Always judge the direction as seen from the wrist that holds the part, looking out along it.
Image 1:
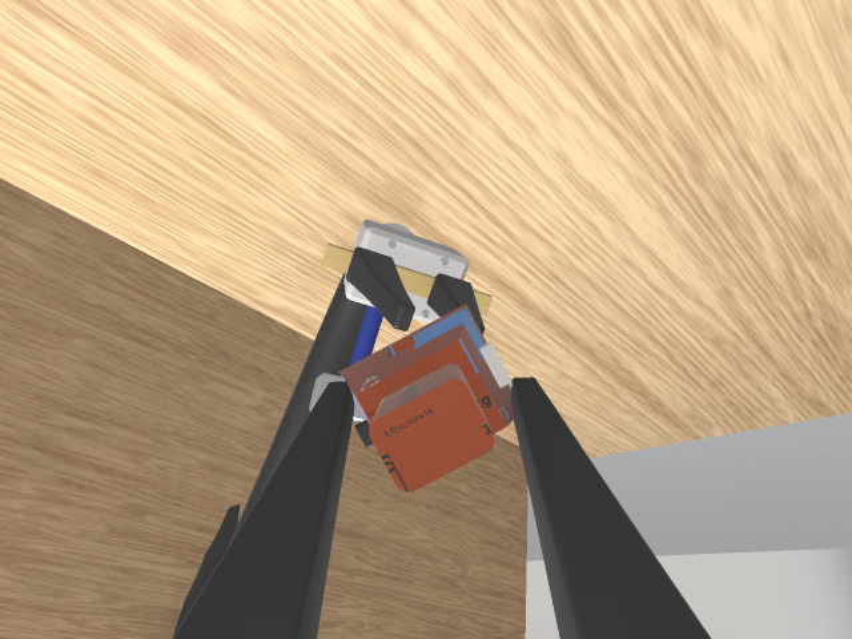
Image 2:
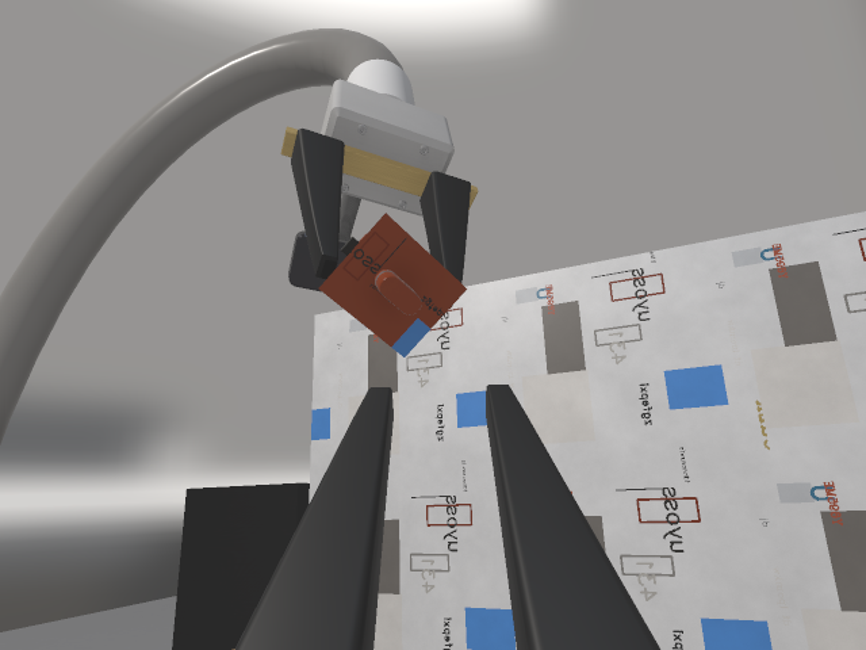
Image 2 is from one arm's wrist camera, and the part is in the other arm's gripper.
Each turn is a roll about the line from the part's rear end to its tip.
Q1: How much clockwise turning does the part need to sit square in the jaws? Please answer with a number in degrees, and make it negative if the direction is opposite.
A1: 27
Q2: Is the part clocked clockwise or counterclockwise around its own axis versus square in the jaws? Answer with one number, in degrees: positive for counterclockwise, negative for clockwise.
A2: 27
